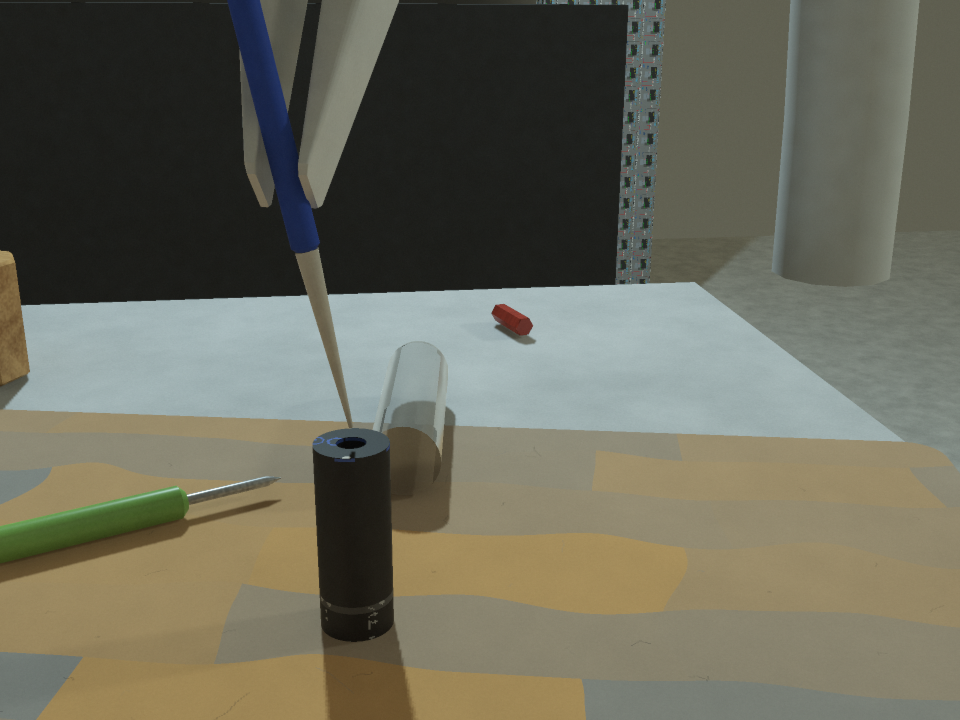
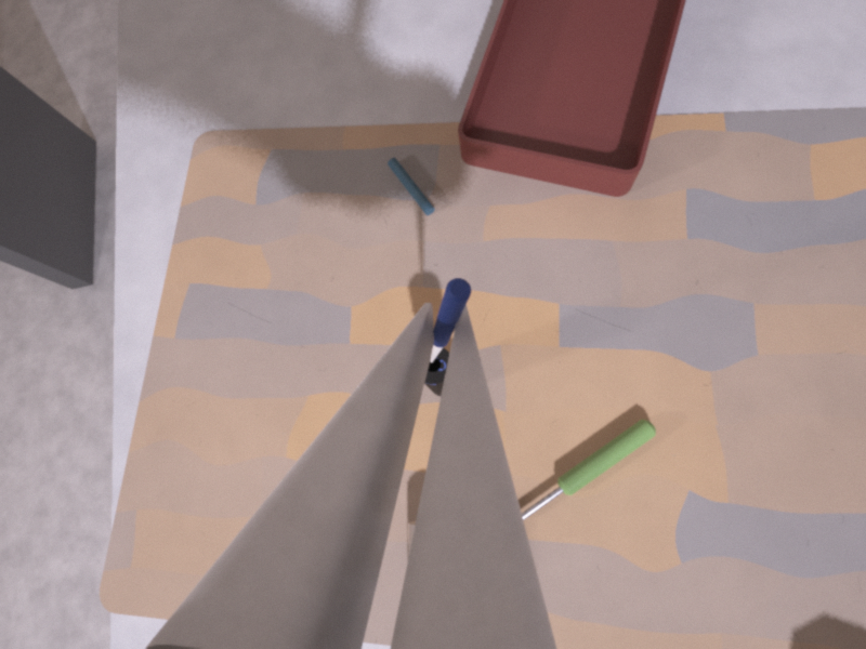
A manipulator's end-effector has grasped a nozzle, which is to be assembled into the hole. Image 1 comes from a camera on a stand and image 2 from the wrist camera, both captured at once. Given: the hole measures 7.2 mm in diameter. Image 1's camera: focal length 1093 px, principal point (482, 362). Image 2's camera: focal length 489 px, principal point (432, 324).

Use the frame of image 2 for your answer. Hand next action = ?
Swing the nozzle's tail end 11.5 degrees left, pivoting on its bottom. Then push it straight in.
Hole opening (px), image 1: (351, 442)
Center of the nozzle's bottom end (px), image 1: (351, 427)
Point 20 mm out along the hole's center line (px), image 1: (348, 362)
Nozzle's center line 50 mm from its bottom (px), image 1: (298, 218)
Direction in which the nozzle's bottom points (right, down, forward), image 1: [0.19, 0.93, 0.31]
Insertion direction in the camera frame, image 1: [-0.01, 0.95, 0.32]
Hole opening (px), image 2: (433, 364)
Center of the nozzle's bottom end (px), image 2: (431, 361)
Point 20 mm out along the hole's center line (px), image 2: (427, 355)
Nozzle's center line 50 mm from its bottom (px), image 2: (441, 334)
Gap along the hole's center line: 4.2 mm
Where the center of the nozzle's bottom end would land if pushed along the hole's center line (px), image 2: (432, 362)
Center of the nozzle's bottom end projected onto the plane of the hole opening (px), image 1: (351, 443)
